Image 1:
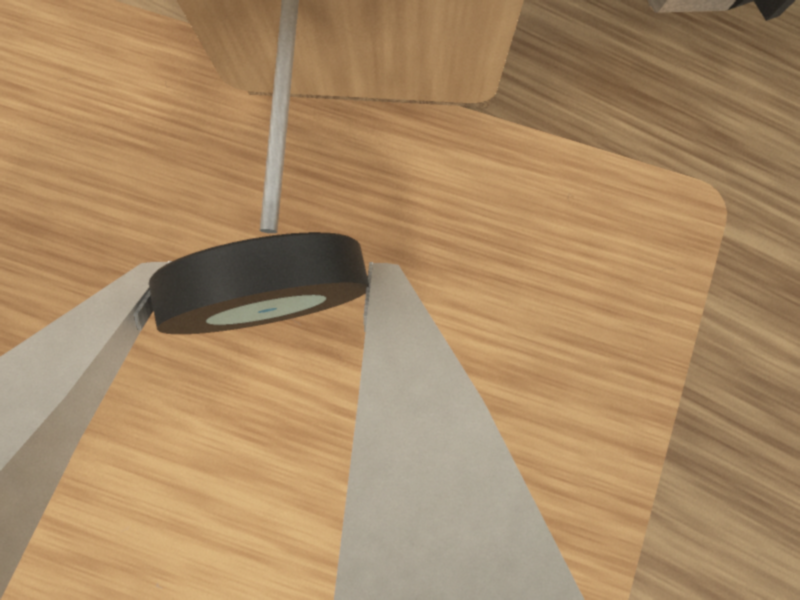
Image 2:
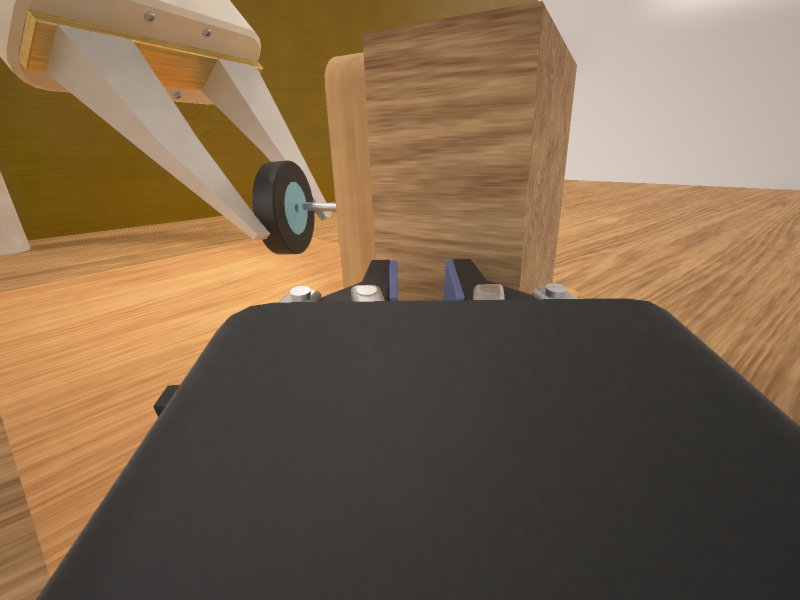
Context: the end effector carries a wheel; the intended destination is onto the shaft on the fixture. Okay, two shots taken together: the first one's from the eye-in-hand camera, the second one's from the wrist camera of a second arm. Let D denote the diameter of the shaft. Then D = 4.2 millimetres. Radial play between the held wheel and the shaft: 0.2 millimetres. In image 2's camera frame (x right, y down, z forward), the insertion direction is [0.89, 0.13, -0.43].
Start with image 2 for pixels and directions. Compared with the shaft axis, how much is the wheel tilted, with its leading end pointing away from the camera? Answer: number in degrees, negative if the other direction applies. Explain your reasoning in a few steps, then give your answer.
Leading end at (296, 208)
10 mm back along its center line: (279, 209)
If it were straight, that would be at (282, 207)
The difference has a component of 3.4 px toward the camera
At about 1.28 px/mm, that's 3.4 / 1.28 = 2.7 mm
Its rear end leans asin(2.7 / 10) = 16° that way, so its leading end points away from the camera
Answer: 16
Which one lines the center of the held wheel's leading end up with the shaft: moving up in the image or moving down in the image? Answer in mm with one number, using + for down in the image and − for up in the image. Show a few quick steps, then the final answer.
Leading end at (296, 208), shaft at (304, 206)
Gap along the axis ≈ 7.7 mm
Pushed straight on, it lands at (307, 209)
Its miss has a component of 2.6 px down in the image
Scale that way ≈ 1.91 px/mm
Offset = 2.6 / 1.91 = 1.4 mm
Answer: -1.4
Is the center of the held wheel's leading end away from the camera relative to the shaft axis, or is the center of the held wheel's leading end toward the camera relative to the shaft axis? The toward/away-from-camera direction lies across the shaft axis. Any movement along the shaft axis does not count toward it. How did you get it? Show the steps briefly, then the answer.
Image 2: leading end at (296, 208), shaft at (304, 206)
Image 1: leading end at (258, 263), shaft at (268, 231)
Let g be the gap along the axis, d the offset away from image 2's camera, and s the offset downward in image 2
s ≈ 1.4 mm
In image 2 it looks 4.3 mm out along the axis: 0.77 g - 0.64 d = 4.3
In image 1 it looks -1.7 mm across the axis (right is positive): -0.92 d + 0.39 s = -1.7
Solving: g = 7.6 mm, d = 2.4 mm
Answer: Away
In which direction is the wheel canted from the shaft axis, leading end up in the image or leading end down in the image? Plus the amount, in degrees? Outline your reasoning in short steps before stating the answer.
Leading end at (296, 208)
10 mm back along its center line: (279, 209)
If it were straight, that would be at (282, 207)
The difference has a component of 1.5 px down in the image
At about 1.84 px/mm, that's 1.5 / 1.84 = 0.8 mm
Its rear end leans asin(0.8 / 10) = 5° that way, so its leading end points up in the image
Answer: 5° up
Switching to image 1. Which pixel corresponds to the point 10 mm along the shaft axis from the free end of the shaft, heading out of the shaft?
(264, 272)
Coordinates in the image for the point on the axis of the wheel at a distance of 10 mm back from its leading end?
(266, 304)
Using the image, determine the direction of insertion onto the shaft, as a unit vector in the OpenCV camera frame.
[0.06, -0.99, 0.16]
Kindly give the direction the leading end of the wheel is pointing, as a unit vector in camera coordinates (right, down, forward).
[-0.22, -0.97, 0.12]
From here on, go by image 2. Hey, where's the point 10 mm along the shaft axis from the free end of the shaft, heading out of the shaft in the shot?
(290, 205)
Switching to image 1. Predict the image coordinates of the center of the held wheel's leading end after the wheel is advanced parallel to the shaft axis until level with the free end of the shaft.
(261, 232)
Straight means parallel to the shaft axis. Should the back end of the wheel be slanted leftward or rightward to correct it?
It should be slanted leftward.
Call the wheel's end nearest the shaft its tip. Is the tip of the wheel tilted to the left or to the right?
The tip is tilted to the left.
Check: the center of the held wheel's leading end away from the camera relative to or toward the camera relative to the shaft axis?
Away
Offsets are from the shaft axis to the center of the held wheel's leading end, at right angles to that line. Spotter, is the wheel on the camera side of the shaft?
No
